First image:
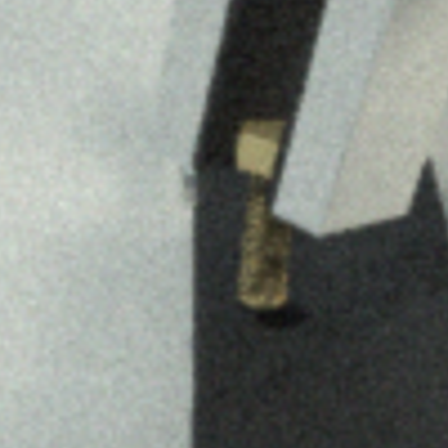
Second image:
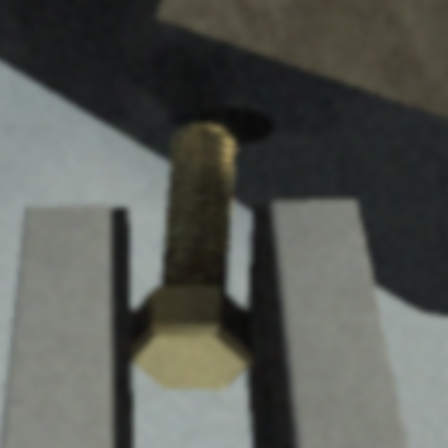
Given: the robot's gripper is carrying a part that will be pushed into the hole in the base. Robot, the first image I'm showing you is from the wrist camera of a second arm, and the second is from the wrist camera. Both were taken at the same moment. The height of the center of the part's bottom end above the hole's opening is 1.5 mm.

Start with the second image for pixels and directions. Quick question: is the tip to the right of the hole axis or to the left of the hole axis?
Left

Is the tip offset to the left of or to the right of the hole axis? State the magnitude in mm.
2.8 mm left

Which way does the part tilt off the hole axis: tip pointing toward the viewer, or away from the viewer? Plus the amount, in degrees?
10° away

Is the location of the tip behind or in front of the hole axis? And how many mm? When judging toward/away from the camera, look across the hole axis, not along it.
0.4 mm behind

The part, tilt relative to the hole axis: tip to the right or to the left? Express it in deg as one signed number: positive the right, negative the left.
1
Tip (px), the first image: [260, 298]
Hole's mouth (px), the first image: [279, 315]
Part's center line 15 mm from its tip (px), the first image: [273, 188]
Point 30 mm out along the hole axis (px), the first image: [284, 98]
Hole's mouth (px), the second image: [234, 126]
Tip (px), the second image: [203, 142]
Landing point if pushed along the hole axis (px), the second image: [204, 127]
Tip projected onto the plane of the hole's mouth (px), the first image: [260, 309]
